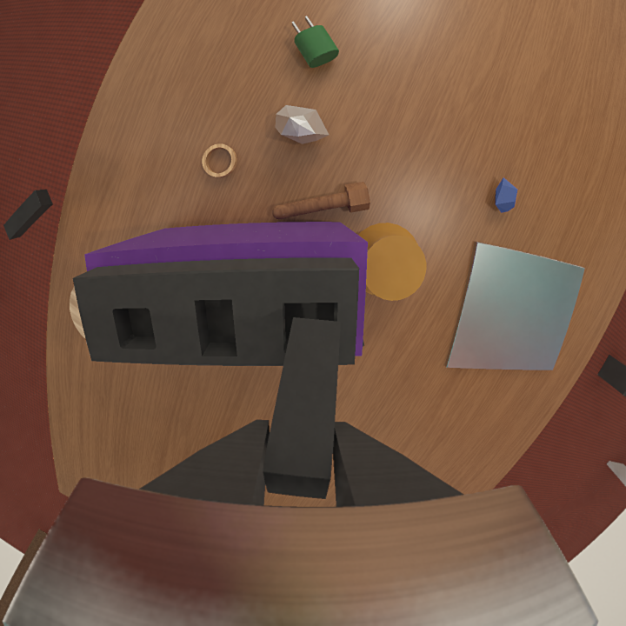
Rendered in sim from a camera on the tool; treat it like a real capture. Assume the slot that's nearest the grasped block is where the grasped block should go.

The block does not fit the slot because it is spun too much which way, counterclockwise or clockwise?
clockwise
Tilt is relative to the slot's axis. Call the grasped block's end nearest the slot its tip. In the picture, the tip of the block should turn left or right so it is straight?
left
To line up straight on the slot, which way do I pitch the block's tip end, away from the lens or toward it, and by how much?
Away from the lens, 20°
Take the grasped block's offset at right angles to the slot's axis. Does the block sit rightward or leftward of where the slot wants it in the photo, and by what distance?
Rightward, 2 mm
